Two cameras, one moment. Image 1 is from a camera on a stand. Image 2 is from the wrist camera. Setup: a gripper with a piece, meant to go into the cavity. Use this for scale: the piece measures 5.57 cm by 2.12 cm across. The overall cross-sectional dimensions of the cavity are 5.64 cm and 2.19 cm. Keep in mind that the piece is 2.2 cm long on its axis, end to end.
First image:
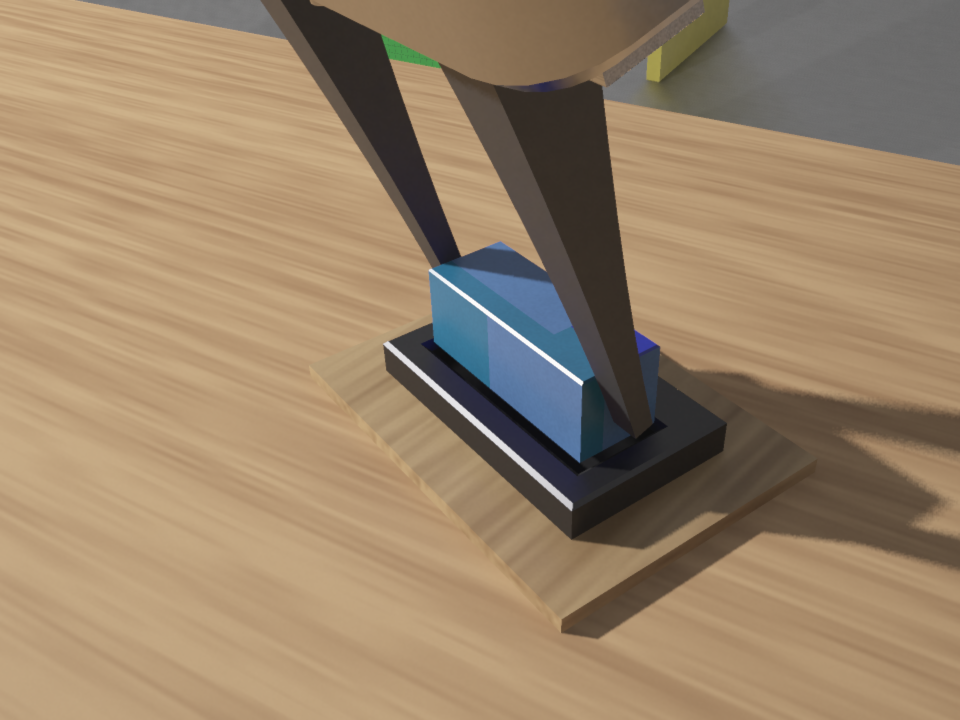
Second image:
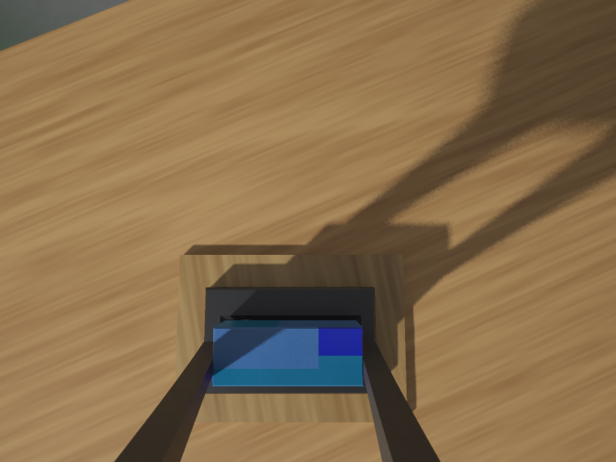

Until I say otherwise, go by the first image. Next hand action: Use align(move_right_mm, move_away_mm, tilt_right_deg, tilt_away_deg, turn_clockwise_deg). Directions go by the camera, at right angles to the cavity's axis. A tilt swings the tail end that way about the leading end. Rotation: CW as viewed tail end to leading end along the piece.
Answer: align(-0.2, -0.2, 0, 0, 0)
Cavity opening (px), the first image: (536, 382)
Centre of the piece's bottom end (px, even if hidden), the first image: (537, 381)
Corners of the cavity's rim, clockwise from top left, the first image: (431, 344), (502, 313), (655, 425), (578, 467)
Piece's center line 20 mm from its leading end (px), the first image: (537, 310)
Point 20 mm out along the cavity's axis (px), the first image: (536, 311)
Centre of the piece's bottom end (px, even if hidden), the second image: (290, 345)
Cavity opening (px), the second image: (290, 346)
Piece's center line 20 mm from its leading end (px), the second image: (288, 355)
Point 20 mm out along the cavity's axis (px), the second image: (288, 356)
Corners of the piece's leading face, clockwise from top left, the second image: (226, 321), (354, 321), (355, 370), (225, 370)
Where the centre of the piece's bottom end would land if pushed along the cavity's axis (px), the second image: (290, 345)
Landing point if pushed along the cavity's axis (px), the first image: (537, 382)
